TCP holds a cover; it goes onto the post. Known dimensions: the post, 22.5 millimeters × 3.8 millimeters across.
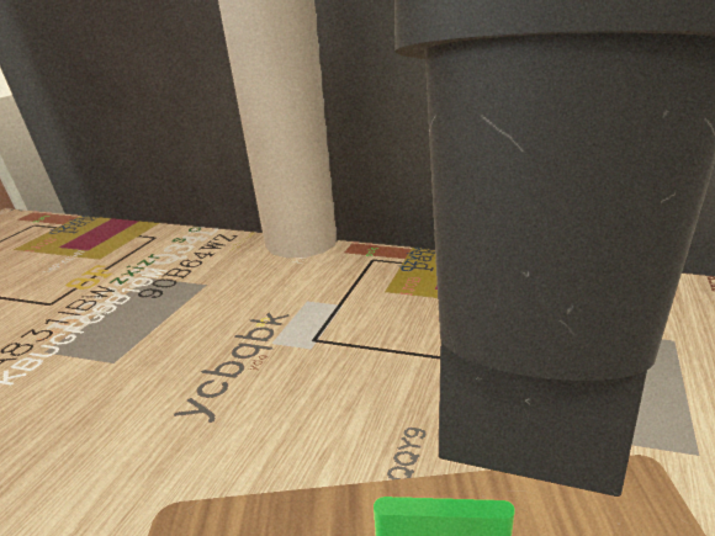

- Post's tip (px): x=443, y=507
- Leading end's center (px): x=529, y=459
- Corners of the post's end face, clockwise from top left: x=375, y=496, x=512, y=500, x=515, y=518, x=372, y=514
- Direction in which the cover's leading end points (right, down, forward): [-0.01, 0.90, 0.43]
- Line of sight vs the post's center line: 42.8 deg
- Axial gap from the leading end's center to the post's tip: 3.7 mm
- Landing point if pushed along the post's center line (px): x=527, y=476
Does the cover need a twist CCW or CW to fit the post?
It needs a 17.3° twist CCW.
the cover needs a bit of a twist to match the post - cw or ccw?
ccw
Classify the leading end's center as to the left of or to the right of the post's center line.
Right
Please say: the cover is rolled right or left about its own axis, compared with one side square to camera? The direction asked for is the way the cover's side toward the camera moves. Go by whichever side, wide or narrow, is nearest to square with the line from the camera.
Left
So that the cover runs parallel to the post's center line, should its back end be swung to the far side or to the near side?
Near side
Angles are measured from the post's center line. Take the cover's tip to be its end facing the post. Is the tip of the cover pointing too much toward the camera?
Yes
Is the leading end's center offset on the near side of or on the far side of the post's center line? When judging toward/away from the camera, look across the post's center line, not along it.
Far side
